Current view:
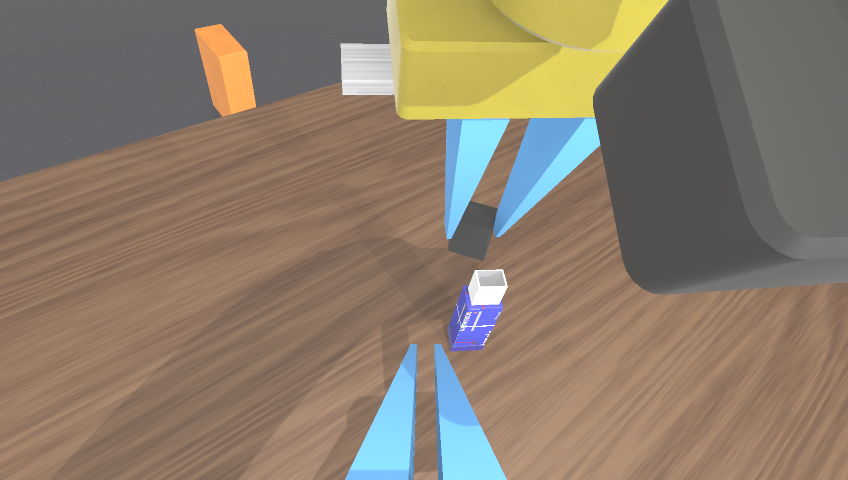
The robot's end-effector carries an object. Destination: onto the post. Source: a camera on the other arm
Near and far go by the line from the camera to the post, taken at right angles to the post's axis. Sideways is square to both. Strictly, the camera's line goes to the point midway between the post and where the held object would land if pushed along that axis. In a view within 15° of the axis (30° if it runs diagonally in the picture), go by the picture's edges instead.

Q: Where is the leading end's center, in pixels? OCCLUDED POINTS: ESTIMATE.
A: (469, 245)
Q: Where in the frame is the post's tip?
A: (491, 278)
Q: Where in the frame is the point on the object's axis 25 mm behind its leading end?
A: (474, 216)
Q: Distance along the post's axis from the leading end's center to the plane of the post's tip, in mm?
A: 14.4 mm
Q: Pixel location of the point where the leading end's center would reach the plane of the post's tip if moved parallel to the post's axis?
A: (464, 260)
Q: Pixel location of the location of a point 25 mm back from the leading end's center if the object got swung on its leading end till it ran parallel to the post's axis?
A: (479, 216)
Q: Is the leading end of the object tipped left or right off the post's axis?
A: right
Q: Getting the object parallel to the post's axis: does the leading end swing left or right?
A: left
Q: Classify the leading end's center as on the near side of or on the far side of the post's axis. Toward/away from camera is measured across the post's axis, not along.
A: far side
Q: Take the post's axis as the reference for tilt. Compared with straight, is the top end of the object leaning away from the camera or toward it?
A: Toward
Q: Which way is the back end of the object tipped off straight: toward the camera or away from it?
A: The back end is tipped toward the camera.
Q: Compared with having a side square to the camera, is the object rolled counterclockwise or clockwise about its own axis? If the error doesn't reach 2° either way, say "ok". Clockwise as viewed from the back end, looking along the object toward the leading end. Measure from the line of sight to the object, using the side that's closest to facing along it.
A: clockwise
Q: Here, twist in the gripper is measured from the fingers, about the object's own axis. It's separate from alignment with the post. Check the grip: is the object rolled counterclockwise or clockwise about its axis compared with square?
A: clockwise
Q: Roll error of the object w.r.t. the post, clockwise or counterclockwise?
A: clockwise
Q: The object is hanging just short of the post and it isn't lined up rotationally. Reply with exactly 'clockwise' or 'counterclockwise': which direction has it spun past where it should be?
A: clockwise
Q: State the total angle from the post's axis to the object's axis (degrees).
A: 6.3°
